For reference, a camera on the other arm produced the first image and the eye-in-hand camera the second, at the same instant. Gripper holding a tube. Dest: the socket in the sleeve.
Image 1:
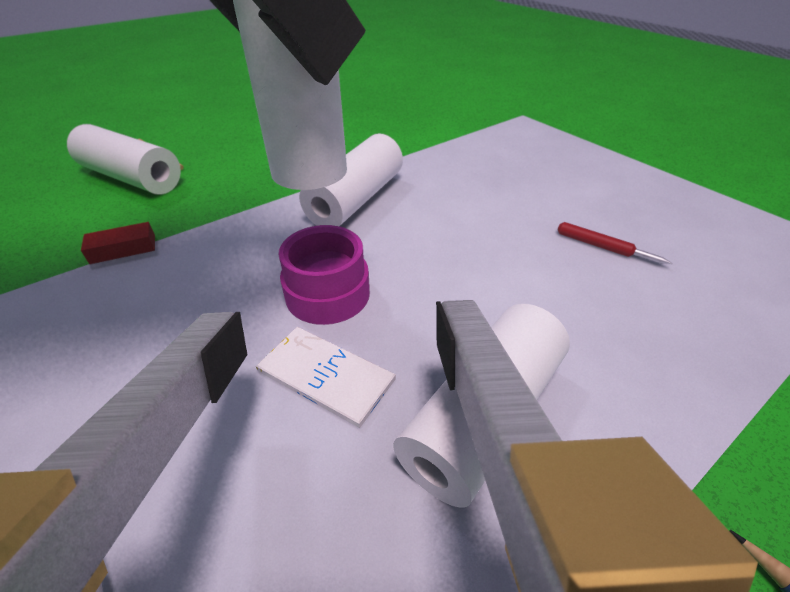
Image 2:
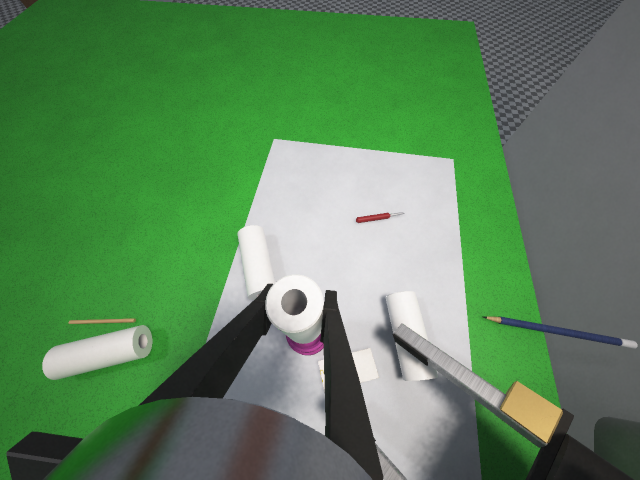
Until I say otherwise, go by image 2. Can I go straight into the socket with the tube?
Yes. It's lined up and straight, so push it straight in.
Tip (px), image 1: (309, 170)
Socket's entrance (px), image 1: (321, 248)
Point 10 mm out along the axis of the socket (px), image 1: (318, 230)
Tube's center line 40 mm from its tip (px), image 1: (293, 65)
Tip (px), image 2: (303, 323)
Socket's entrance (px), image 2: (306, 329)
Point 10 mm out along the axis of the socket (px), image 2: (306, 327)
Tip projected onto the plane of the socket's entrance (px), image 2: (306, 329)
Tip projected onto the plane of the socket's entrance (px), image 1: (321, 248)
